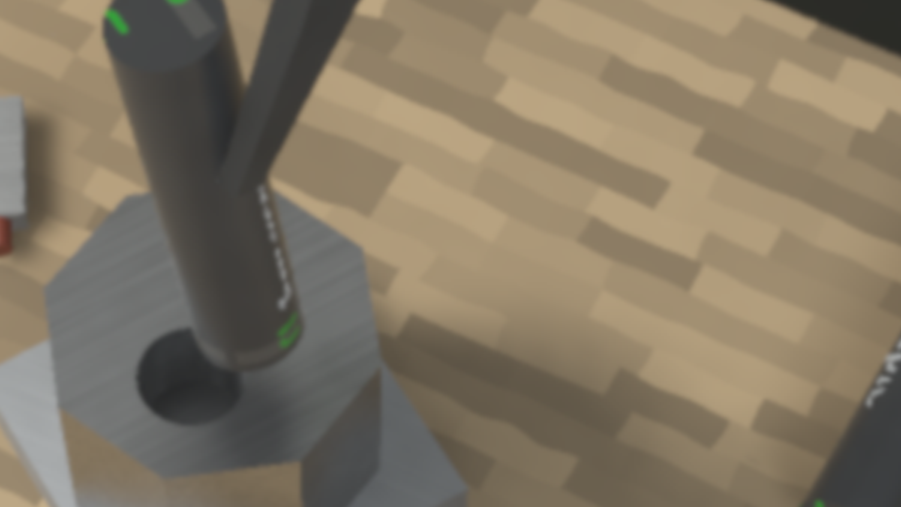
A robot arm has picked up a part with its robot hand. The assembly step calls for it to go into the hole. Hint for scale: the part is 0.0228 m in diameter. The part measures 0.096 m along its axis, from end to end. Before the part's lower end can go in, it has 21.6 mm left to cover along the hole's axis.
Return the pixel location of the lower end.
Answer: (249, 325)
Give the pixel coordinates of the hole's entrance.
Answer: (190, 376)
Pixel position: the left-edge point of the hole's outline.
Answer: (135, 380)
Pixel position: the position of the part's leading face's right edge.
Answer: (305, 316)
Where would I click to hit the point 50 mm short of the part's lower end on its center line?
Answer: (208, 177)
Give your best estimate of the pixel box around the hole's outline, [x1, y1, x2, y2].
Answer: [136, 327, 245, 425]
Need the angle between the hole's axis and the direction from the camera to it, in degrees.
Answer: 28°
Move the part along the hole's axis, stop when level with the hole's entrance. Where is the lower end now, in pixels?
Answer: (253, 373)
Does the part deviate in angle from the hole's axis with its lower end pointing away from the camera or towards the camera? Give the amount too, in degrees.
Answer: Towards, 7°
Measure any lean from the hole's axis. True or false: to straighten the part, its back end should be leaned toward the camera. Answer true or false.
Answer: true
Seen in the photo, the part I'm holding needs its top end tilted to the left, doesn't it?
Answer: No
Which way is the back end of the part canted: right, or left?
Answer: It's canted left.
